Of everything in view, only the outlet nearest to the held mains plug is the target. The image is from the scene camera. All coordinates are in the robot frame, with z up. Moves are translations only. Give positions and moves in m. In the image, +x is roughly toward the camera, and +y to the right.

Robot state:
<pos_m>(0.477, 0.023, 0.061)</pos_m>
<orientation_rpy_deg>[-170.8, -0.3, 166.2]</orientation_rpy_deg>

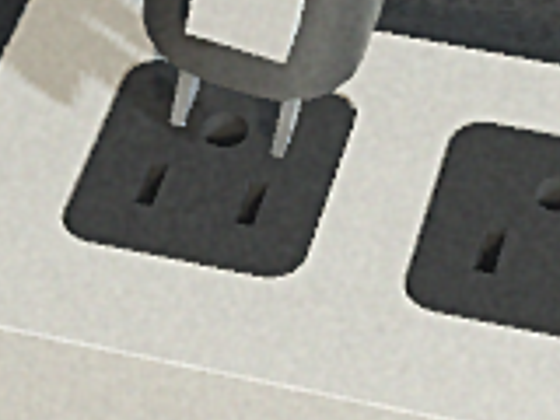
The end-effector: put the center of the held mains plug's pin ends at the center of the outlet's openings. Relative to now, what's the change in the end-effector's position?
(0.004, -0.004, -0.008)
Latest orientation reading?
[-170.8, -0.3, 166.2]
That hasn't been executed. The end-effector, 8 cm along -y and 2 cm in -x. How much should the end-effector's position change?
(-0.020, -0.080, 0.000)
